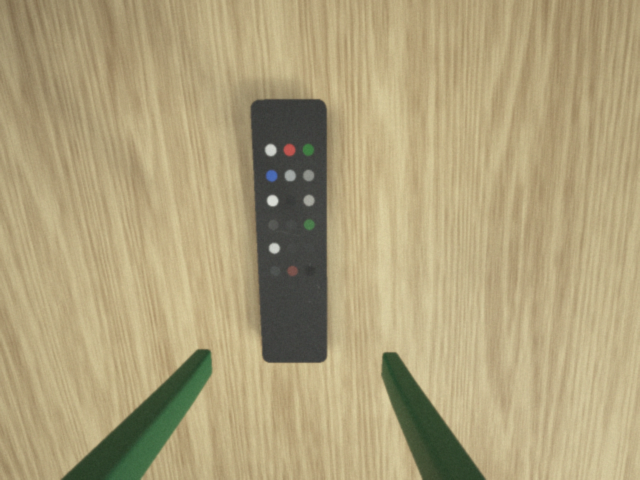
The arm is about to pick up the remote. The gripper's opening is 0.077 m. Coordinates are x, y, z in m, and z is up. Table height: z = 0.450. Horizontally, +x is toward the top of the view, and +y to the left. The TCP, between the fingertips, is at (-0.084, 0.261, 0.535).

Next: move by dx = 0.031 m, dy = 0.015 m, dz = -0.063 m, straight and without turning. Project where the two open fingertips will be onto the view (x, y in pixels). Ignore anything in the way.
(225, 261) and (339, 263)

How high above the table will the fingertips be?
0.022 m

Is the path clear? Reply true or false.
true

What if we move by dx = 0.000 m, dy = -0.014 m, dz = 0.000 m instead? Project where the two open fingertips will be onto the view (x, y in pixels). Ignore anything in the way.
(243, 362) and (413, 365)

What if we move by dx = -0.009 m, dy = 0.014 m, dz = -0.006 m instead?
(190, 372) and (349, 374)

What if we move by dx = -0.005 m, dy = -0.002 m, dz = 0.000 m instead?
(216, 371) and (385, 374)

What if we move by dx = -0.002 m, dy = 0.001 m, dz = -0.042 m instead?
(238, 321) and (363, 323)
